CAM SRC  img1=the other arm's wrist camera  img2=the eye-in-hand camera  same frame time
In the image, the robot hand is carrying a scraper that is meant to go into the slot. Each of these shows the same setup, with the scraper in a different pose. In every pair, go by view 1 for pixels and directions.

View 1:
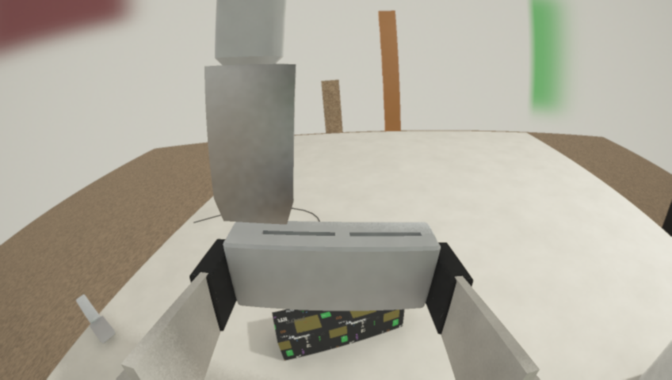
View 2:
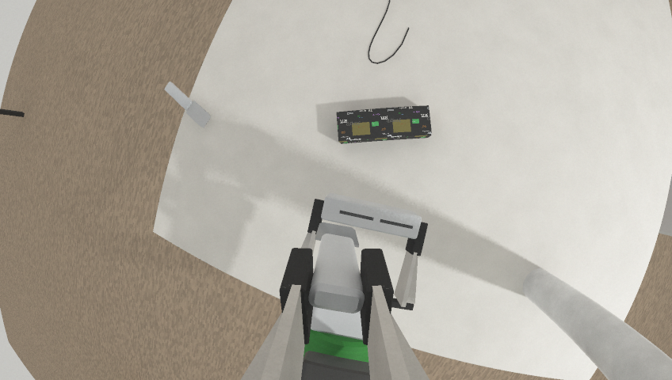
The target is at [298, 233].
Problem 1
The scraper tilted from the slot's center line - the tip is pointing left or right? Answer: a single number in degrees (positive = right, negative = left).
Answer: -2

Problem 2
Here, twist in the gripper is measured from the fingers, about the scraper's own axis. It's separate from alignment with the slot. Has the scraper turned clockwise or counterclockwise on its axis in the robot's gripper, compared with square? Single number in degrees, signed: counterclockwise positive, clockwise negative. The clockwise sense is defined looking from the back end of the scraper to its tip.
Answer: -10

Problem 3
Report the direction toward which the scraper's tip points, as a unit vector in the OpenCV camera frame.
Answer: [-0.06, 0.91, 0.42]

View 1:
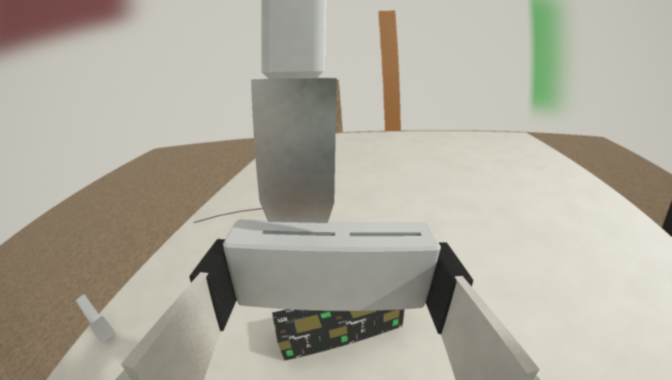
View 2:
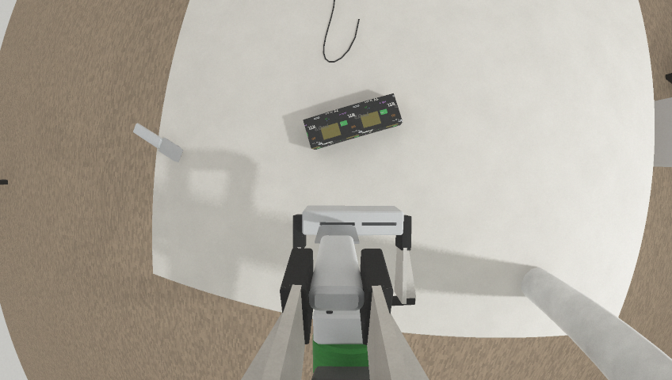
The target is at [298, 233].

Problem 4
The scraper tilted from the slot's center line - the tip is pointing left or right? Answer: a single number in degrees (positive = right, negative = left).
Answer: 0

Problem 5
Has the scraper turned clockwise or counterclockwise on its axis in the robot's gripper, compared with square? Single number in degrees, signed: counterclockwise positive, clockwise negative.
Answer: 0

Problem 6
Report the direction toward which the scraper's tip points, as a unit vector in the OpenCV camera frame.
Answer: [-0.02, 0.91, 0.42]
